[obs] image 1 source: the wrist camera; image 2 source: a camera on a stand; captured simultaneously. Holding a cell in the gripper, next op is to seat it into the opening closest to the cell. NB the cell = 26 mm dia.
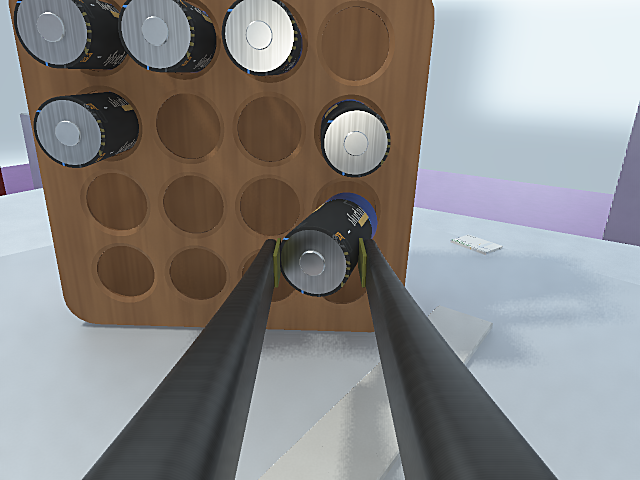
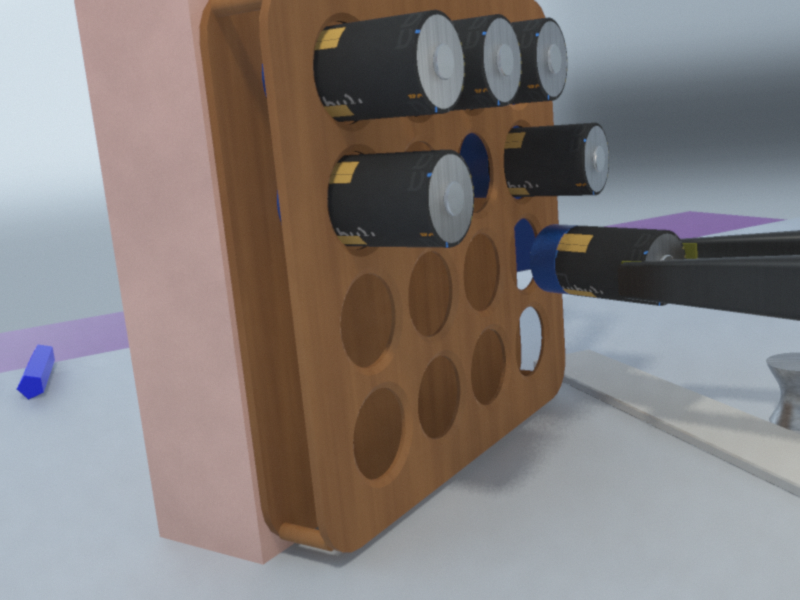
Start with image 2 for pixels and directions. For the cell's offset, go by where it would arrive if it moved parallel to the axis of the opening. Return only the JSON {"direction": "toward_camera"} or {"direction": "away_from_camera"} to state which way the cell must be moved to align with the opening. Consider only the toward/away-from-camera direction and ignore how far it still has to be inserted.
{"direction": "toward_camera"}

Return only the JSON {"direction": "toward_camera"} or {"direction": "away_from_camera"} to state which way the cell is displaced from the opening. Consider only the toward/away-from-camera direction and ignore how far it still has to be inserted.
{"direction": "away_from_camera"}

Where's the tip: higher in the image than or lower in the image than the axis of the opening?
lower

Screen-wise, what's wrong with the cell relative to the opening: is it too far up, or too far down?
It's too far down on the screen.

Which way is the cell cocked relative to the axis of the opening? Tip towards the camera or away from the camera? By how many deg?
17° away

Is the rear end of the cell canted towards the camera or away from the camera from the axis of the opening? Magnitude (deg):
17° towards

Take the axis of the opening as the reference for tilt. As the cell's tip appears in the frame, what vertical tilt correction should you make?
Tip tilted down

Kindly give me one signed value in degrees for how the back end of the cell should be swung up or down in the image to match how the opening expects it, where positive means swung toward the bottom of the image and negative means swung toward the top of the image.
-3°

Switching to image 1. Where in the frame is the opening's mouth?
x=346, y=211

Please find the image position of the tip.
x=348, y=221

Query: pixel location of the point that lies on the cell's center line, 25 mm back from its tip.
x=332, y=239

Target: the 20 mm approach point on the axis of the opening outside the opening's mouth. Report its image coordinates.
x=348, y=225

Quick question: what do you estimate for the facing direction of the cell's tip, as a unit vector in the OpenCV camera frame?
[0.30, -0.32, 0.90]

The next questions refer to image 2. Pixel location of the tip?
x=552, y=258

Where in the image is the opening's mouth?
x=527, y=254

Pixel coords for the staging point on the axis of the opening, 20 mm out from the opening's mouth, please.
x=576, y=254

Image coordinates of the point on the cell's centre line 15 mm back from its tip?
x=583, y=260

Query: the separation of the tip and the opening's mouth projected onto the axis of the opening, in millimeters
9.9

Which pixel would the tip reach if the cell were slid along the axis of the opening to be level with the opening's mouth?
x=528, y=257

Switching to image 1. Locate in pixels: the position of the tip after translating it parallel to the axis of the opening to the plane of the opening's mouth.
x=347, y=214
